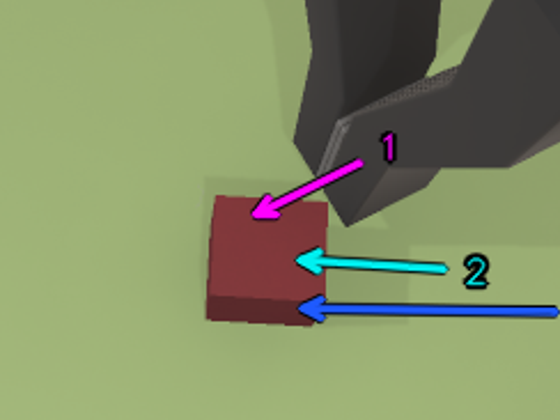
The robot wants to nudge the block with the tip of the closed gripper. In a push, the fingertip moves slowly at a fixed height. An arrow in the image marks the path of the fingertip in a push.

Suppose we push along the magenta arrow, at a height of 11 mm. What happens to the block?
It slides, and turns counterclockwise by about 25° (seen from above).
